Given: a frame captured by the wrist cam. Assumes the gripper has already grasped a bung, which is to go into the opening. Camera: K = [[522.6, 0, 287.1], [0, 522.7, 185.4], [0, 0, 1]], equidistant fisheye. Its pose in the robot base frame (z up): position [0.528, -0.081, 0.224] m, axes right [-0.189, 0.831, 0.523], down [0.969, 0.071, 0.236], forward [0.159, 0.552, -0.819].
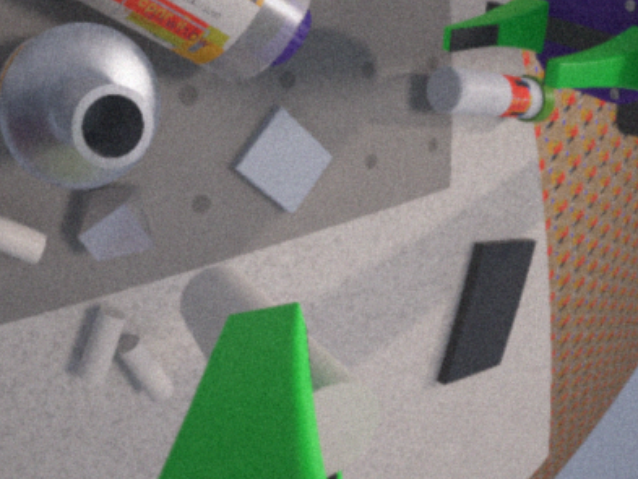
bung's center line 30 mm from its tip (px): (298, 403)
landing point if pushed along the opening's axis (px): (149, 230)
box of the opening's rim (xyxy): [81, 93, 144, 158]
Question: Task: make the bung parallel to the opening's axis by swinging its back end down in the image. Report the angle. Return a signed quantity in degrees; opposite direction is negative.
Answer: 1
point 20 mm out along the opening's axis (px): (137, 141)
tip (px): (217, 301)
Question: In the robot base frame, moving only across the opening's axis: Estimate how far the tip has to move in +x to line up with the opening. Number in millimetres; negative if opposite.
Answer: -23.0
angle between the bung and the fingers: 26 degrees
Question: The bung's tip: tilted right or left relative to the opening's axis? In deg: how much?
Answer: right, 5 degrees
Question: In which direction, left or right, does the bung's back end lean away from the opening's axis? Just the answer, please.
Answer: left
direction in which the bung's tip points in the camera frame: [-0.44, -0.23, 0.87]
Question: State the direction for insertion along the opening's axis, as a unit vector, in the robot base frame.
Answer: [0.00, 0.00, -1.00]
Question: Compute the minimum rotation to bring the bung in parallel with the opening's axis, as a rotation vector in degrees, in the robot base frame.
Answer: [-6, 0, 0]
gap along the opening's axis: 38.4 mm
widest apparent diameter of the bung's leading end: 76 px
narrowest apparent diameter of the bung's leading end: 65 px
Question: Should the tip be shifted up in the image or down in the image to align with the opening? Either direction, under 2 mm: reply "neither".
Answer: up
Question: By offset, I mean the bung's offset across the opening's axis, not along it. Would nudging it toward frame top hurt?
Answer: No
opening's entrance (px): (113, 126)
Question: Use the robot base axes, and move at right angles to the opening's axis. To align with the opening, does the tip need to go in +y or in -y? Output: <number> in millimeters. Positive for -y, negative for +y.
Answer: 11.7
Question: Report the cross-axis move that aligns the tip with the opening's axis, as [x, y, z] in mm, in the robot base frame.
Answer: [-23.0, -11.7, 0.0]
